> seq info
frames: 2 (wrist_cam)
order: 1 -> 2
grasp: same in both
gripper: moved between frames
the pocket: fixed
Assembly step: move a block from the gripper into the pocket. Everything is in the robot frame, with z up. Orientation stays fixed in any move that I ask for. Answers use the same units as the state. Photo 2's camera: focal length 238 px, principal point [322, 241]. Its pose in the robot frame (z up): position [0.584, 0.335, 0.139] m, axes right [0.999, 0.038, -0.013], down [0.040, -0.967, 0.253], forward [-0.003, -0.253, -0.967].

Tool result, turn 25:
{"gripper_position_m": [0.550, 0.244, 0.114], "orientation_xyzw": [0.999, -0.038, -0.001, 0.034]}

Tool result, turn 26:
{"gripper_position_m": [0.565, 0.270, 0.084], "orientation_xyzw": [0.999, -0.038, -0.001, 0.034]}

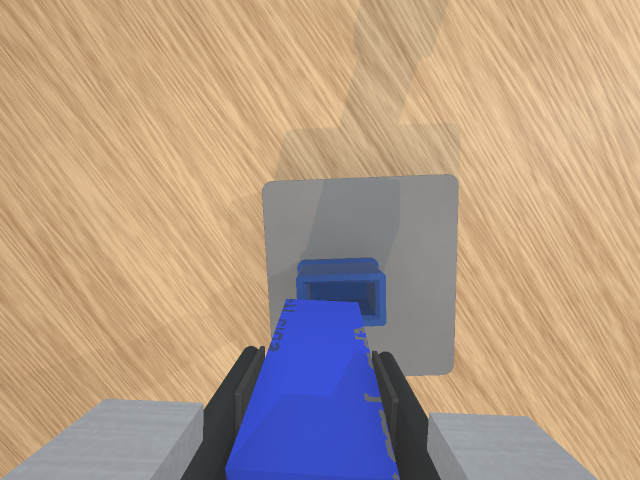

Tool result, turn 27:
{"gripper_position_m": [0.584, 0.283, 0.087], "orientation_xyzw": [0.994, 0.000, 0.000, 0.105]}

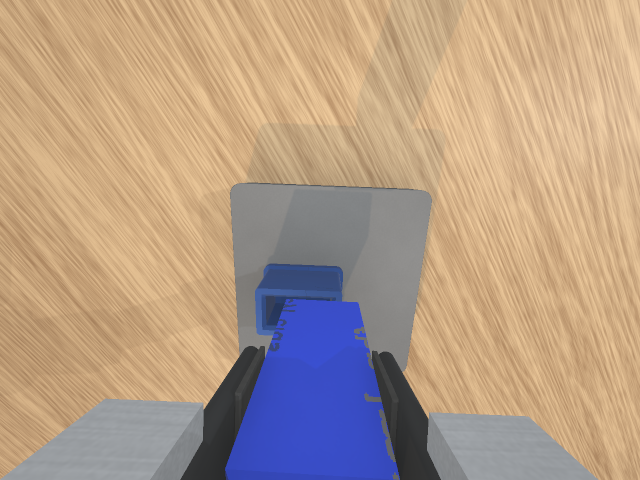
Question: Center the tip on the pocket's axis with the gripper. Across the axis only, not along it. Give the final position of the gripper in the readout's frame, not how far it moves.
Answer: [0.574, 0.278, 0.087]
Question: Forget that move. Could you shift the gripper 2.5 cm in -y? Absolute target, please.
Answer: [0.584, 0.258, 0.087]
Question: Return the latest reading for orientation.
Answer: [0.994, 0.000, 0.000, 0.105]
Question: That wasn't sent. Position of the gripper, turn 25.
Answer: [0.550, 0.244, 0.114]
